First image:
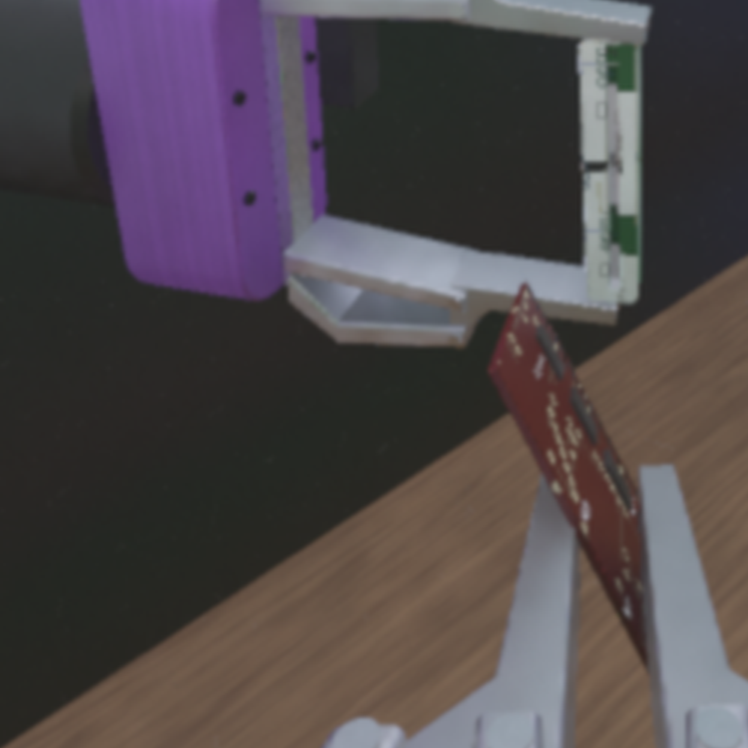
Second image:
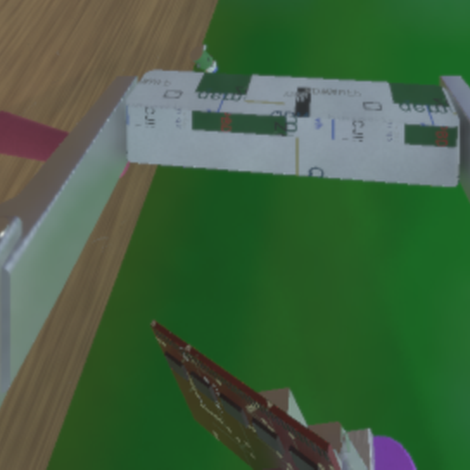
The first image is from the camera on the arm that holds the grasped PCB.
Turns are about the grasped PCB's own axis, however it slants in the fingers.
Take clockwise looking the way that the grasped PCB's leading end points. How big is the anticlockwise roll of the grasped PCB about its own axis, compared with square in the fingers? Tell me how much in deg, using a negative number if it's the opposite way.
+26
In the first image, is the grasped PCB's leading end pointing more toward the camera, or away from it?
Away
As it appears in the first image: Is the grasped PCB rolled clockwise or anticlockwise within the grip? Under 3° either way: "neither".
Anticlockwise
